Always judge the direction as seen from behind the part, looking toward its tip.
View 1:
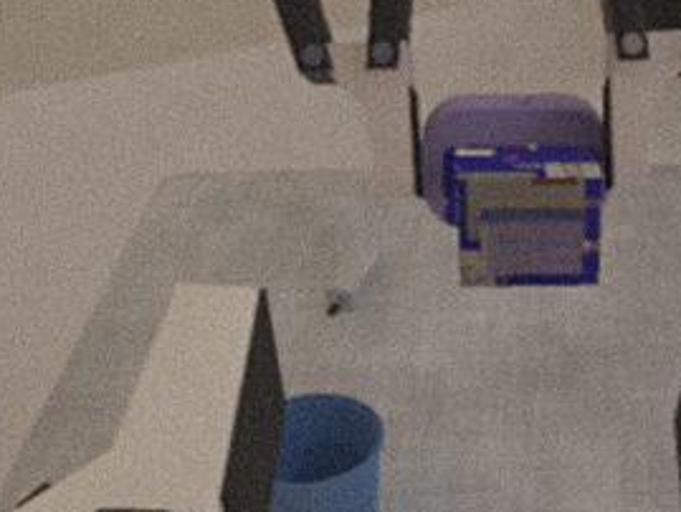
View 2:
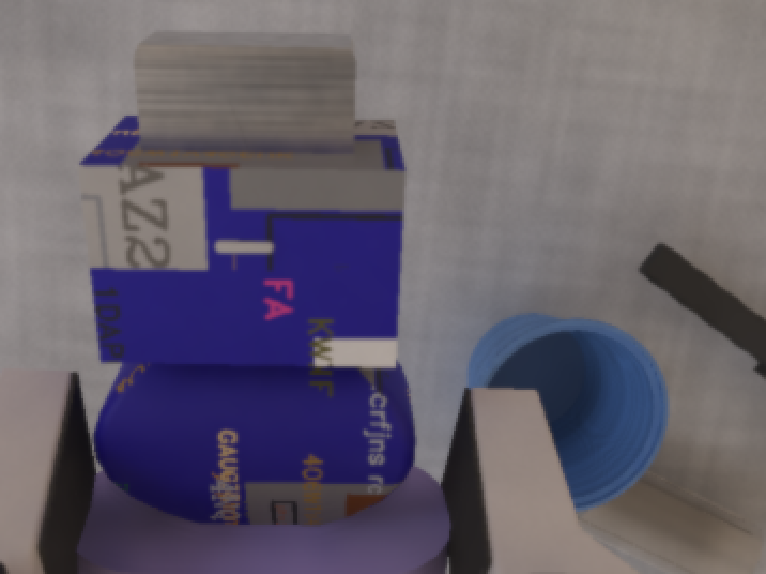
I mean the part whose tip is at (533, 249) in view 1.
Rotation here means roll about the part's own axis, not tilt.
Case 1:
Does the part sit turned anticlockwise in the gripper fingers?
yes
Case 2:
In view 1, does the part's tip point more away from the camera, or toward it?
toward
